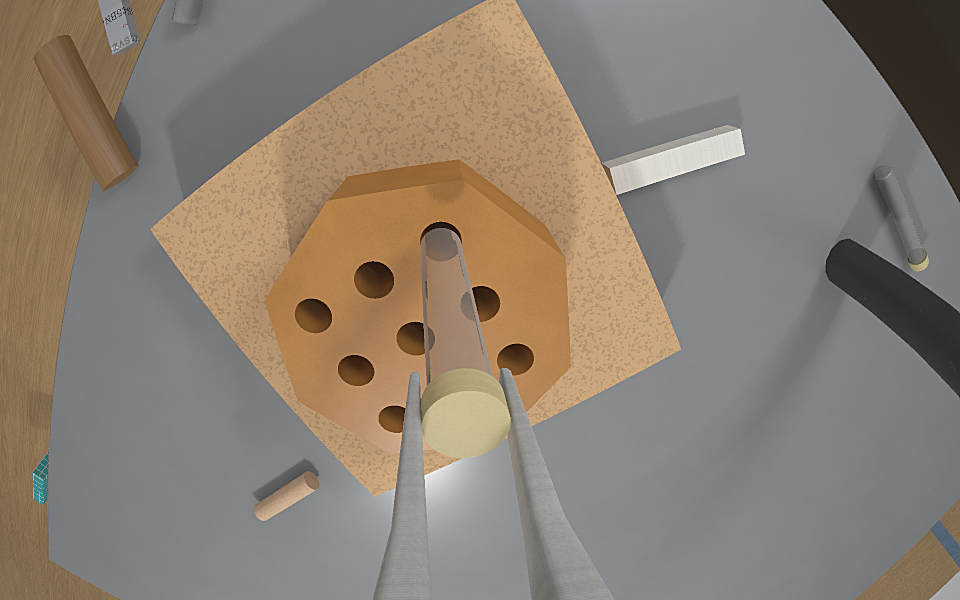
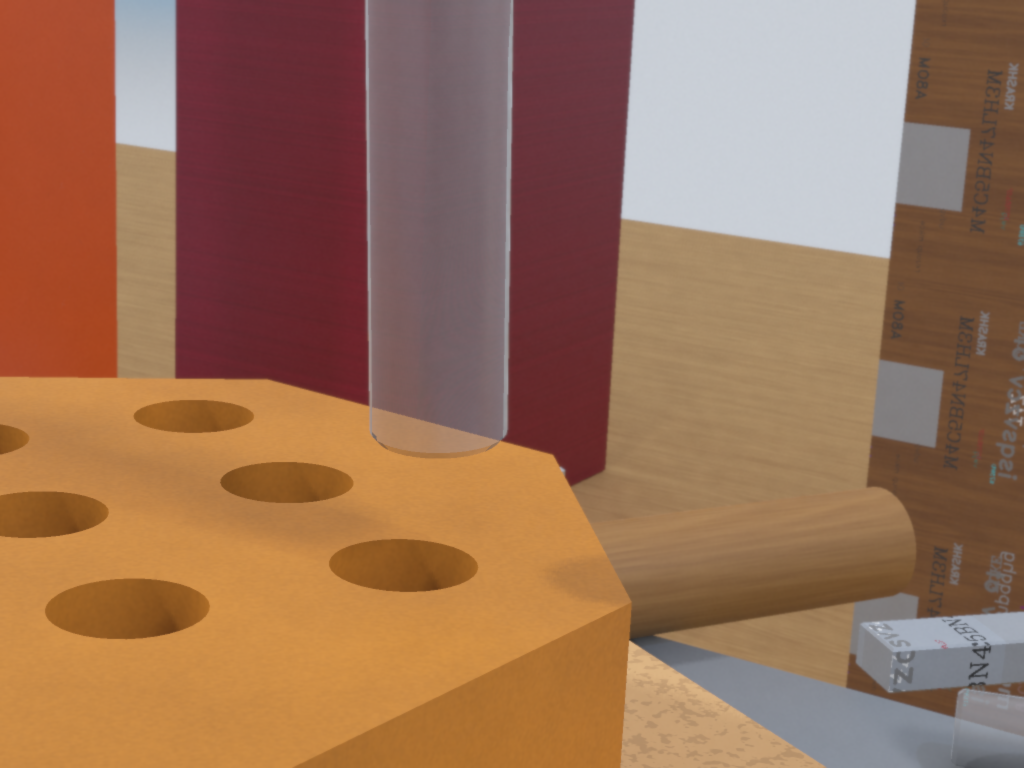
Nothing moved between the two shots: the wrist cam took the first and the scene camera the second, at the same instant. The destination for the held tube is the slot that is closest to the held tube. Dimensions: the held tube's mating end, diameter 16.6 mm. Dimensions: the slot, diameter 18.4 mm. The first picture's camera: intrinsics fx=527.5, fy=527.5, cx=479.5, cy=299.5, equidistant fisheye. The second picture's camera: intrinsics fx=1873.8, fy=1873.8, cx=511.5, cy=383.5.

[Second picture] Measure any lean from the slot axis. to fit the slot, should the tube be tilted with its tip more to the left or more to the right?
left
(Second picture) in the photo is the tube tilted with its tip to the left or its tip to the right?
right
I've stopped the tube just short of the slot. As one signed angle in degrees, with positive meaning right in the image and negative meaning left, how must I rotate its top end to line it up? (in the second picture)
2°
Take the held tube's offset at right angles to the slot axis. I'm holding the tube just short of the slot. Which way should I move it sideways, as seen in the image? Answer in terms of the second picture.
Left.
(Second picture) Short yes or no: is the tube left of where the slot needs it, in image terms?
No
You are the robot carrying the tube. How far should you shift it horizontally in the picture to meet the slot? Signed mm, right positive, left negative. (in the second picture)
-3.6 mm
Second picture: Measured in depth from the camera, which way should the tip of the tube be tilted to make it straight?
Toward the camera
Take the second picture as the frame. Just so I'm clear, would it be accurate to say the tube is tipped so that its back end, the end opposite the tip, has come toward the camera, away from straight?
Yes
